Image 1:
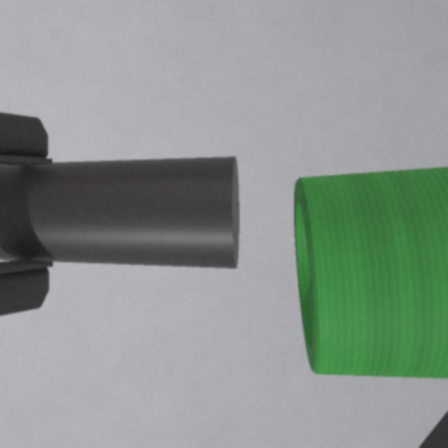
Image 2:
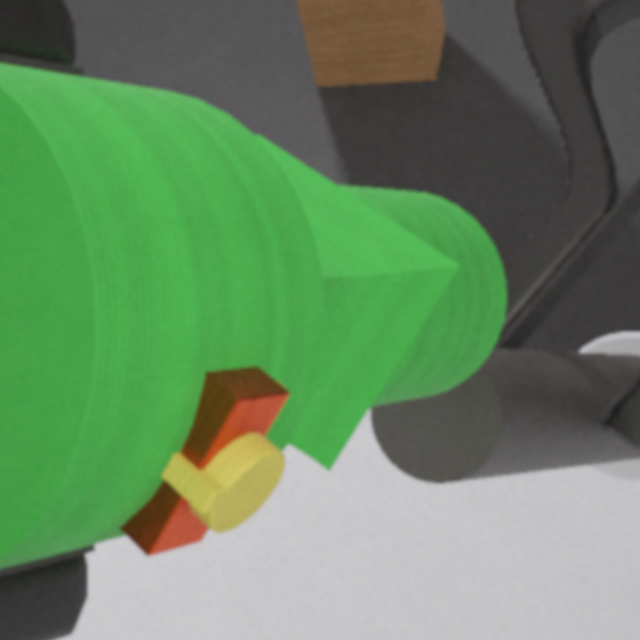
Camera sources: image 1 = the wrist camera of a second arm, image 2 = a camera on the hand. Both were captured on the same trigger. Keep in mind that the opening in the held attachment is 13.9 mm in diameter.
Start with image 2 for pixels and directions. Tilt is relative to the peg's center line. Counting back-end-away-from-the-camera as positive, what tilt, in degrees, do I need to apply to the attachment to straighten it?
2 degrees
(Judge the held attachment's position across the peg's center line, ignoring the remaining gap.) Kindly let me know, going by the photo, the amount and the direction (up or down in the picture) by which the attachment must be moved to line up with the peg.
Down, 10.9 mm
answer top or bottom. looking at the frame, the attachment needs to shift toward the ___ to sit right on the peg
bottom
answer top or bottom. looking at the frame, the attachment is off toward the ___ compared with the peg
top
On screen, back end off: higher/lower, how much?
Lower, 4°
